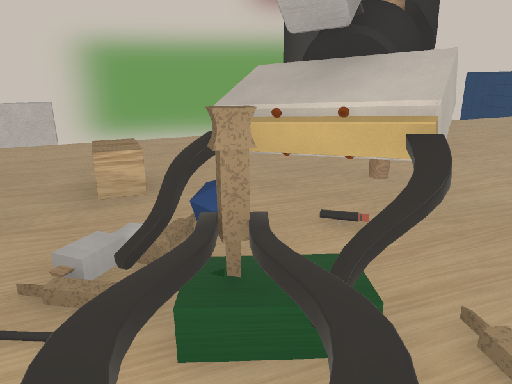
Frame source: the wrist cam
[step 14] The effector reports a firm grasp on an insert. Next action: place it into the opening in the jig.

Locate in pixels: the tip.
(235, 274)

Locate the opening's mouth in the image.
(219, 272)

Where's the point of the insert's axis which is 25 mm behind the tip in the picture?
(233, 206)

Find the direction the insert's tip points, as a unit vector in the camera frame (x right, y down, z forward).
[0.01, 0.96, 0.28]

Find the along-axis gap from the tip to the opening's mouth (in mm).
1

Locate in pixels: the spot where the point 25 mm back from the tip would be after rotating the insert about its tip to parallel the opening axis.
(233, 206)

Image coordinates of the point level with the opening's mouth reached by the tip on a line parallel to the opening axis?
(235, 277)

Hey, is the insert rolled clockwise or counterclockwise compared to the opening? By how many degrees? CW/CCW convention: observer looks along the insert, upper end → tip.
Can't tell exactly from this view: somewhere between 10 degrees counterclockwise and 41 degrees counterclockwise. I'd look again from closer, or from another side.

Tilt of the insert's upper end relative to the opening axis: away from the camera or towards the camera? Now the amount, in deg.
0 degrees

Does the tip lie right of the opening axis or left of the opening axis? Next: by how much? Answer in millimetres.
6 mm right

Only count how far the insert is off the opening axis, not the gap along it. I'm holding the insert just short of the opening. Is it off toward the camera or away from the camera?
It's off toward the camera.

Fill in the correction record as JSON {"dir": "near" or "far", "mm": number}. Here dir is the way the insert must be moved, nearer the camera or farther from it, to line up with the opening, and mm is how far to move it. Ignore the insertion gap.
{"dir": "far", "mm": 4}

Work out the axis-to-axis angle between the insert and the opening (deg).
0
